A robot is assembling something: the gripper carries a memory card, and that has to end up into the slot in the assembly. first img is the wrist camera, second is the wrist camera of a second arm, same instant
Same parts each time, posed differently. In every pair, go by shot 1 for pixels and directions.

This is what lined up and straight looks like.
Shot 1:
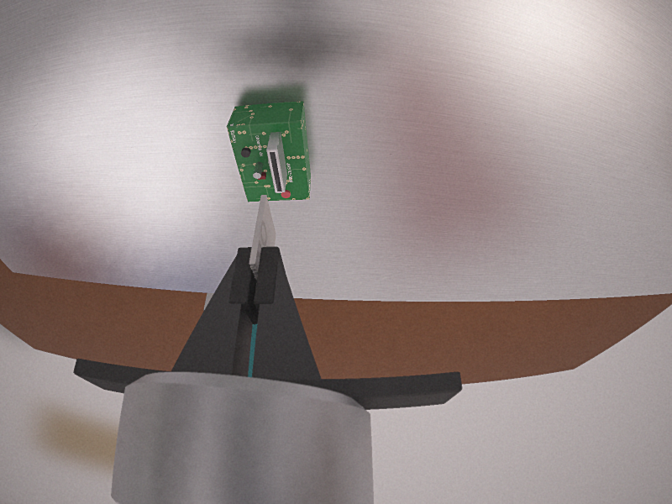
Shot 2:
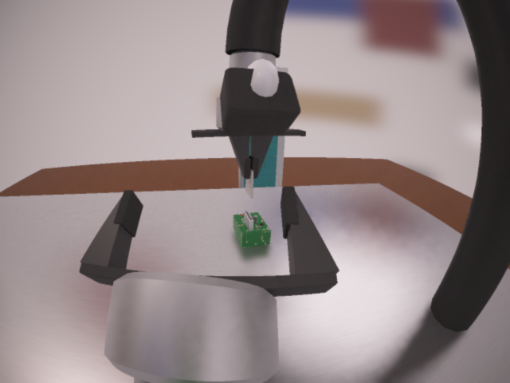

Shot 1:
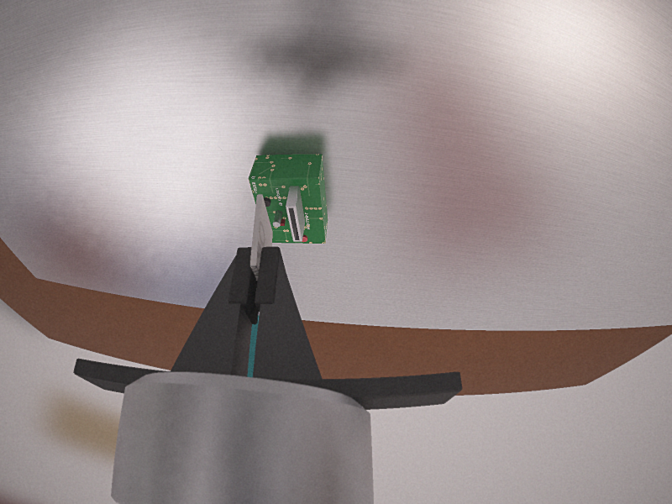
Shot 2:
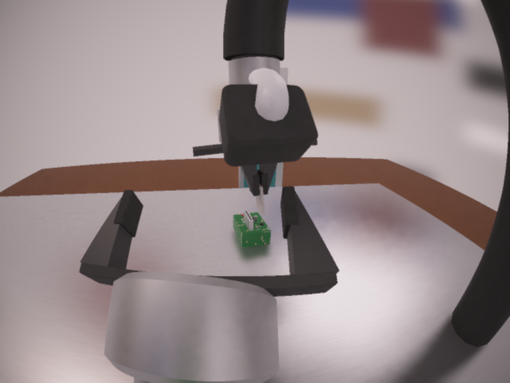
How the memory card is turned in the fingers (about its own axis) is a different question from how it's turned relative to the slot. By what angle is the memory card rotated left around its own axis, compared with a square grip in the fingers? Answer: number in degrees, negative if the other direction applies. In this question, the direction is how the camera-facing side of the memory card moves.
0
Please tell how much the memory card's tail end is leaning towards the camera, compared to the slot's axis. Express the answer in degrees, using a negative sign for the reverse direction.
-1
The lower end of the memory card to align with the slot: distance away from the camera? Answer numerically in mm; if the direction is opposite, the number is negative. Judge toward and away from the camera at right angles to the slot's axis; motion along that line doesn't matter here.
24
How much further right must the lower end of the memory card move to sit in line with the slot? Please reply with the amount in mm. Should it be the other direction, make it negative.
14
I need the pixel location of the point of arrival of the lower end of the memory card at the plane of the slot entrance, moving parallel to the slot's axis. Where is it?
(272, 185)
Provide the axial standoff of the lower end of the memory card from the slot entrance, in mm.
17
